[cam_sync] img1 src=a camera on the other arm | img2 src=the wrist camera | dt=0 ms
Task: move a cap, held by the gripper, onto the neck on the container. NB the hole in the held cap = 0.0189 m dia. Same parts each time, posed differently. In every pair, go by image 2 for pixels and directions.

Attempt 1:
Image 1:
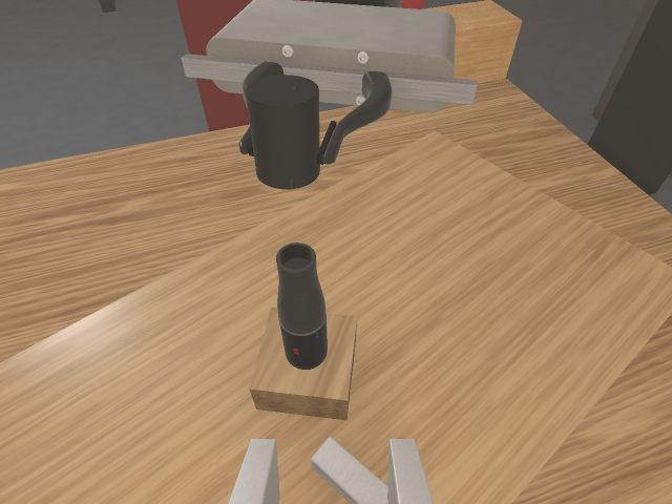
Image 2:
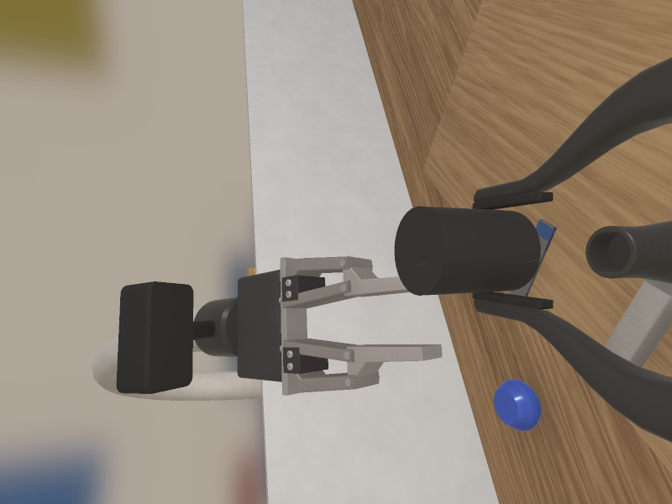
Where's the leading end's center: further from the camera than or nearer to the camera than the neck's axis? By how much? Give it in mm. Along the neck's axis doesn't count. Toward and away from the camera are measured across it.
Nearer, 3.4 mm
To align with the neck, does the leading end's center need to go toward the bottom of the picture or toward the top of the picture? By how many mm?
Down, 0.4 mm
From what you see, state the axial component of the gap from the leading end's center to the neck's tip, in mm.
44.0 mm

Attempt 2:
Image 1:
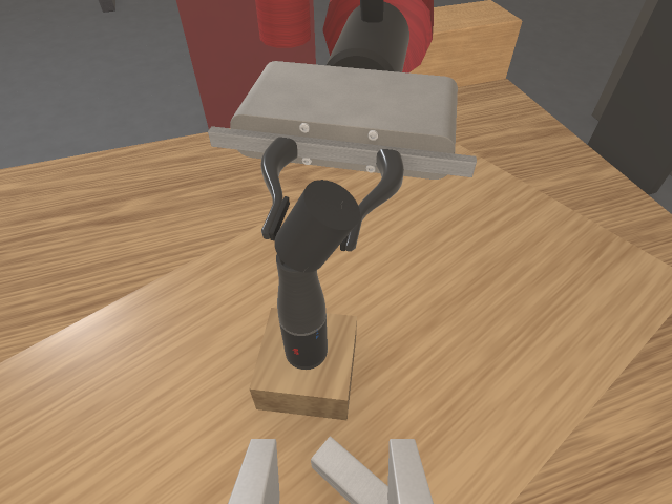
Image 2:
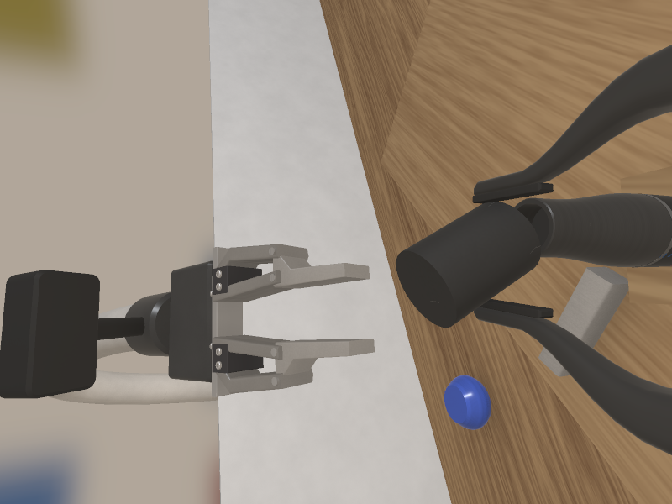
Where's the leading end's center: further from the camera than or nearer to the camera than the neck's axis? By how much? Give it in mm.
Further, 1.3 mm
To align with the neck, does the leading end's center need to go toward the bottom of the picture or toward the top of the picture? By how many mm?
Up, 2.9 mm
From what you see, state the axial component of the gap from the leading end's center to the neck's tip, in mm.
7.3 mm

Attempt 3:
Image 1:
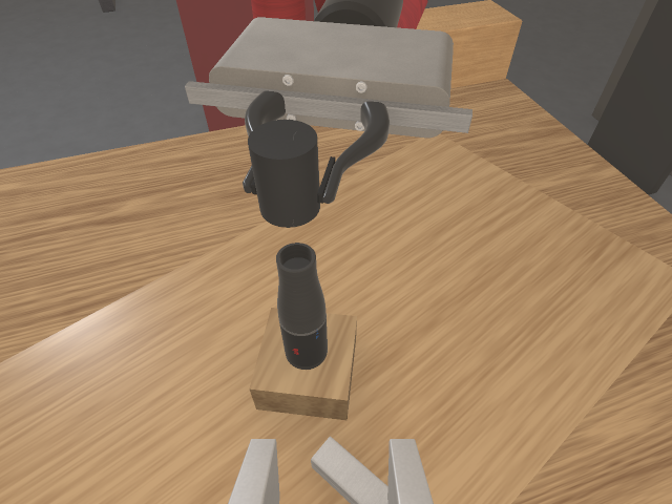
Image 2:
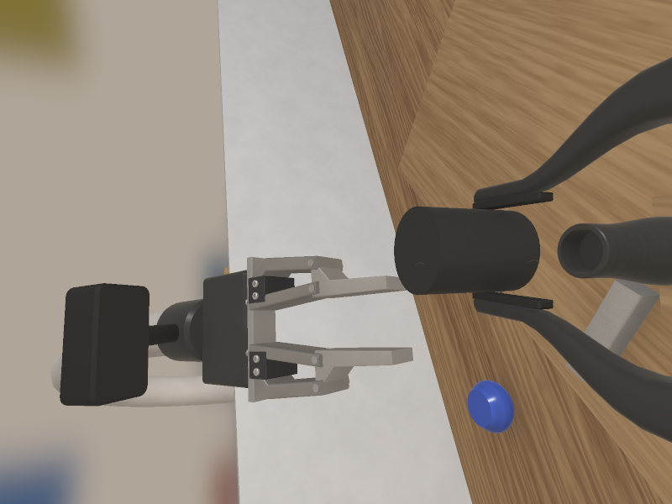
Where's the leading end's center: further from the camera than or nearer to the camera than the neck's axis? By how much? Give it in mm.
0.0 mm
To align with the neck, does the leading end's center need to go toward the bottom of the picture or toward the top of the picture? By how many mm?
0.0 mm
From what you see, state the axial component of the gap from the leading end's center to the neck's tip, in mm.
29.5 mm

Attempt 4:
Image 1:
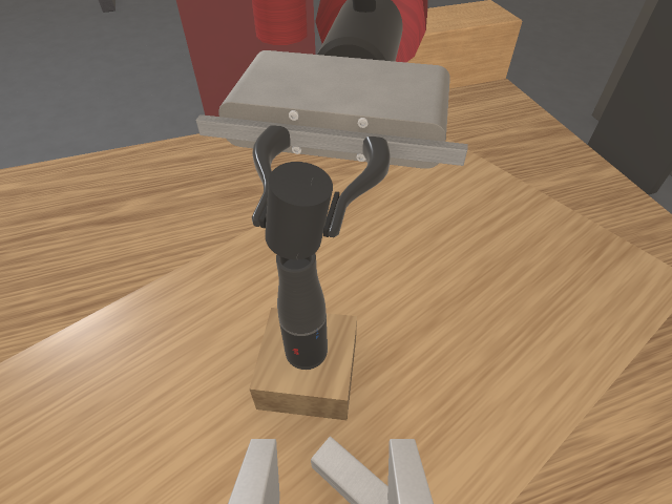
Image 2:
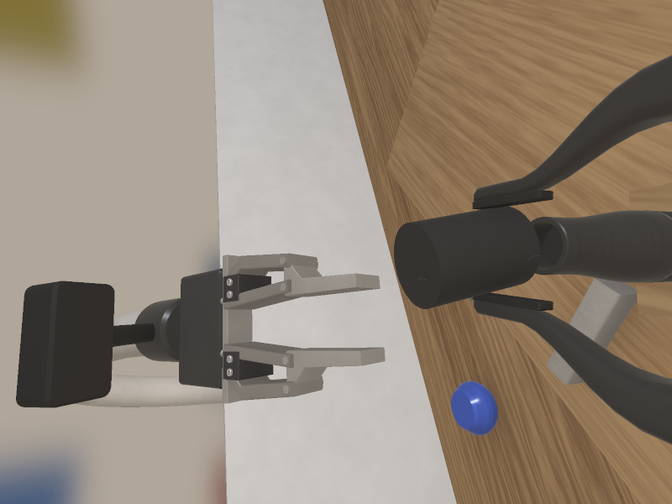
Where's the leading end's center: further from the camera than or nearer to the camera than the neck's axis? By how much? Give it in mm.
Further, 0.4 mm
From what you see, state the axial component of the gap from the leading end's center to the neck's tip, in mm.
12.5 mm

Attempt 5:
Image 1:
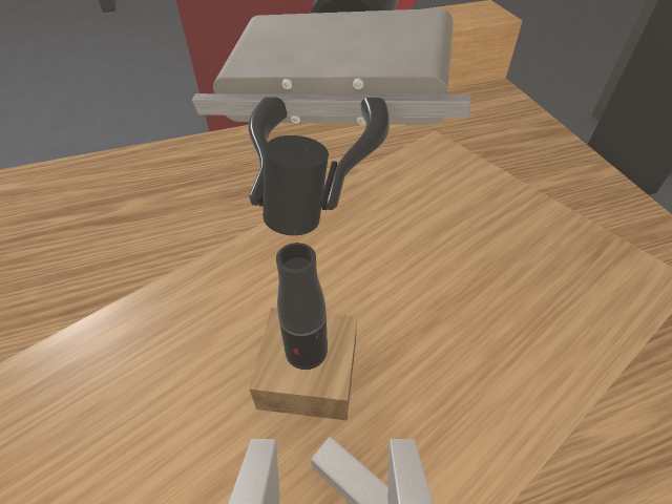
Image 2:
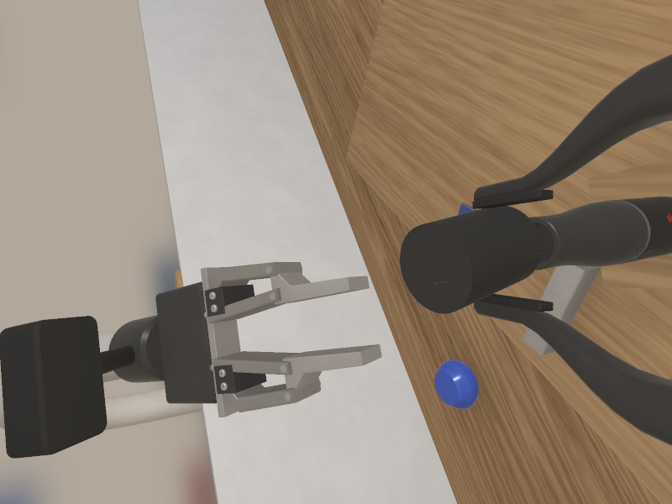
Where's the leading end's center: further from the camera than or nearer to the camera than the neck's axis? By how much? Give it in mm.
Nearer, 4.4 mm
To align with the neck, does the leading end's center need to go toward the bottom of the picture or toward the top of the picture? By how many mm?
Down, 1.1 mm
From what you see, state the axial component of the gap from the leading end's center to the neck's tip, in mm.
19.5 mm
